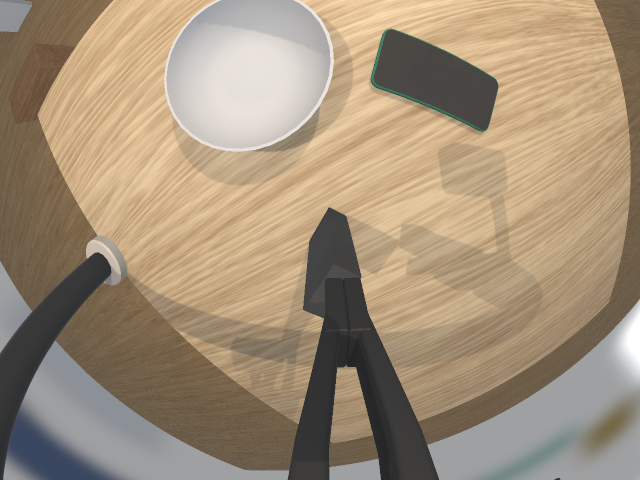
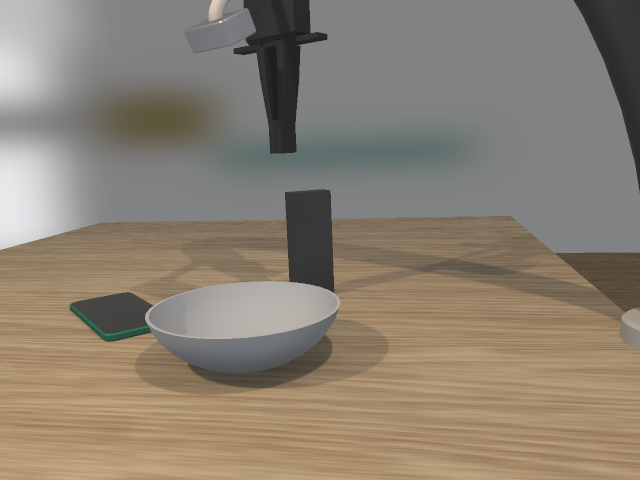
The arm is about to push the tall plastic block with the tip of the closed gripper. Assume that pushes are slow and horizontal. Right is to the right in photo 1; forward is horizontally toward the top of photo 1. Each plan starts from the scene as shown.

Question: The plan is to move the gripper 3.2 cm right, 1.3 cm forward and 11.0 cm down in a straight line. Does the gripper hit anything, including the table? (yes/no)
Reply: no

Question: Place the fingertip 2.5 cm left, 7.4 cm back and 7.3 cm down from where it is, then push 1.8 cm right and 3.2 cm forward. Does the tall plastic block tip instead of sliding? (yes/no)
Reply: yes

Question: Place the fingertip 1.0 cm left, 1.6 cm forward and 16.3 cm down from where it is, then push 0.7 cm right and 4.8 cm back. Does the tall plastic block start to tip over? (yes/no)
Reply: no

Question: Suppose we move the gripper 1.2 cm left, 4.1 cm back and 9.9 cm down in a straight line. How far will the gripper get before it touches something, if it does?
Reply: About 5.2 cm

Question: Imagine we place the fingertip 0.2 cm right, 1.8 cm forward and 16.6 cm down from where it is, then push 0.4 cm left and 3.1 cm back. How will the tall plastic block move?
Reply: It slides along with almost no turn.

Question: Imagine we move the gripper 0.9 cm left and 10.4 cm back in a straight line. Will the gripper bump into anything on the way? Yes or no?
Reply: No

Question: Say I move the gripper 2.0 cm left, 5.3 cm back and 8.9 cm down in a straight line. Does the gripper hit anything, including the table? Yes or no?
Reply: Yes

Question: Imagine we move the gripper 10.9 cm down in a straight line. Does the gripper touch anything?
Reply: Yes
